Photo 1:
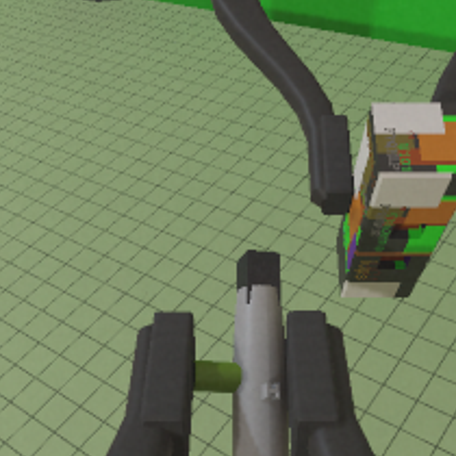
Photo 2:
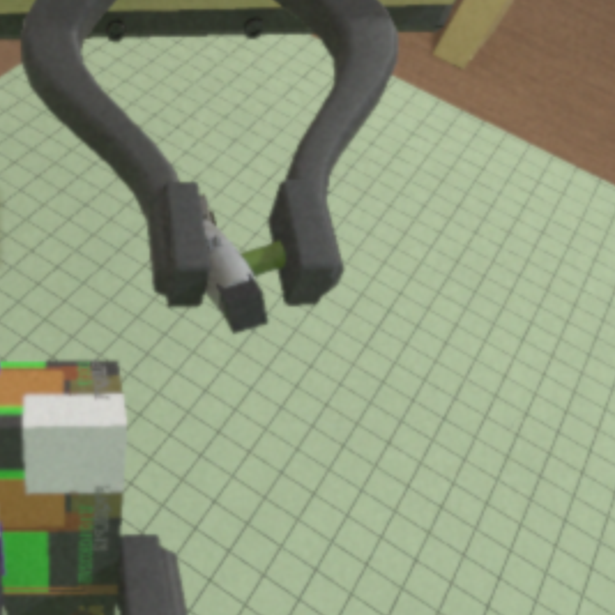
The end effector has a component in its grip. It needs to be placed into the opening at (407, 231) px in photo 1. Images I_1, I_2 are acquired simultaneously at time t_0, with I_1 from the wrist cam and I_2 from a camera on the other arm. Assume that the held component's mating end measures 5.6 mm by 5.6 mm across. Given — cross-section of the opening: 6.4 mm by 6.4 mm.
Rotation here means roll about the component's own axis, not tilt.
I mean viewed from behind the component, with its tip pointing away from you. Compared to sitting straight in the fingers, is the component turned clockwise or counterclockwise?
Clockwise
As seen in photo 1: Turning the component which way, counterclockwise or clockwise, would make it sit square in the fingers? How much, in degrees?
Counterclockwise, 17°
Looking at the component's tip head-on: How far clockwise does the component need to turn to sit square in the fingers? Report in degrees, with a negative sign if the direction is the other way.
17
